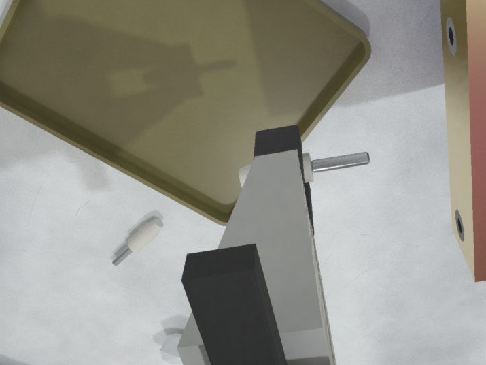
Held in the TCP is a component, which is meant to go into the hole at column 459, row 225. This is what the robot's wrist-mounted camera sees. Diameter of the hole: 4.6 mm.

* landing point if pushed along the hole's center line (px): (443, 145)
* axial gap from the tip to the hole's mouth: 23 mm
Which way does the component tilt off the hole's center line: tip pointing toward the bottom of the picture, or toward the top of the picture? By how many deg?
0°
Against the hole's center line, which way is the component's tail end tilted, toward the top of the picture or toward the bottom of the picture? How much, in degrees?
0°
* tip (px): (369, 157)
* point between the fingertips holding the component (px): (283, 162)
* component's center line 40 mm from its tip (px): (242, 178)
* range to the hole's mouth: 18.2 cm
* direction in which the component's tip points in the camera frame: [0.98, -0.16, -0.09]
